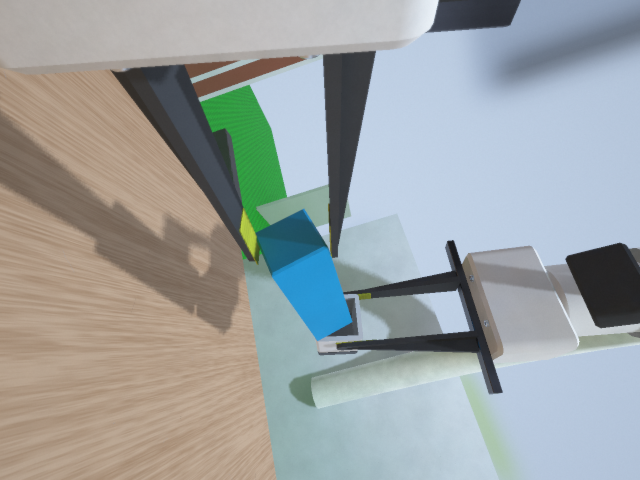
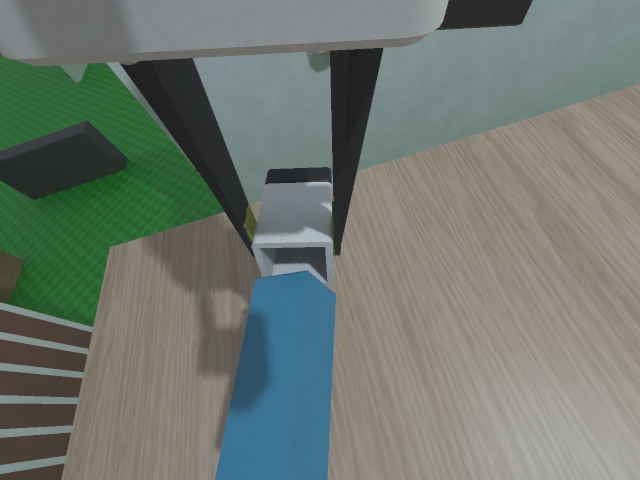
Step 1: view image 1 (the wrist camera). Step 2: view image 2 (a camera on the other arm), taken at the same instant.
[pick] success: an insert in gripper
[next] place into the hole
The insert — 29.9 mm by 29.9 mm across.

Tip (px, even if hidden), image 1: [326, 315]
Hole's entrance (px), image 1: [337, 316]
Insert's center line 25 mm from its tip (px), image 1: [320, 302]
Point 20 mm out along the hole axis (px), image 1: [338, 308]
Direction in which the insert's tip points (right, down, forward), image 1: [0.20, 0.56, 0.80]
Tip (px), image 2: [297, 285]
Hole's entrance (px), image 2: [295, 266]
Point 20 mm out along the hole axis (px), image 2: [292, 302]
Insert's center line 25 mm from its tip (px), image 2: [291, 335]
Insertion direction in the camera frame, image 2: [0.01, -0.76, 0.65]
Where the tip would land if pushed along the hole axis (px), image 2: [297, 276]
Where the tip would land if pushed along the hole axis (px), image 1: [326, 317]
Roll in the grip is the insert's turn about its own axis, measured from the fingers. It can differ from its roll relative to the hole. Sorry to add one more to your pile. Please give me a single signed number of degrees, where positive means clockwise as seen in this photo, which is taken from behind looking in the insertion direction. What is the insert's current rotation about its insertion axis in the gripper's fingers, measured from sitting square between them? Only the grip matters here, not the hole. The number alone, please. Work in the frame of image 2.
-24
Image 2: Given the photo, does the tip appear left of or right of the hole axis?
Right
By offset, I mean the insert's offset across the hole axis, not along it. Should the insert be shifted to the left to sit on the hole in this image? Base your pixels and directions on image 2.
Yes
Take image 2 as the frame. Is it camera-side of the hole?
No.
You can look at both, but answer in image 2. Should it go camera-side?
Yes.
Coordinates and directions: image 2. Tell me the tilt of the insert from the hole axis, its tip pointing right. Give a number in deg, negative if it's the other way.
2
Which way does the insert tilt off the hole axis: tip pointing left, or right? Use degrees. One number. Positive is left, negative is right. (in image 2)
-2
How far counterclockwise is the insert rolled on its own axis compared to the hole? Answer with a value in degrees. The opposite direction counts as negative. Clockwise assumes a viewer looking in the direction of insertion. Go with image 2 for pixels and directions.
24
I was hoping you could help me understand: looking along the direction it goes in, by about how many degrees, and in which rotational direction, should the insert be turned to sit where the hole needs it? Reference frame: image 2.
24° clockwise
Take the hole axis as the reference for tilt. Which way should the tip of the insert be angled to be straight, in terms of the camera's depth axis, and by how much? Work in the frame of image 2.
Away from the camera, 10°
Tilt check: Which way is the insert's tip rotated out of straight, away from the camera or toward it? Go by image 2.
The tip is rotated 10° toward the camera.
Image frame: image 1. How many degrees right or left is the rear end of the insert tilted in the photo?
10° left.
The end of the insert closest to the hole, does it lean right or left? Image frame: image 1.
It leans right.
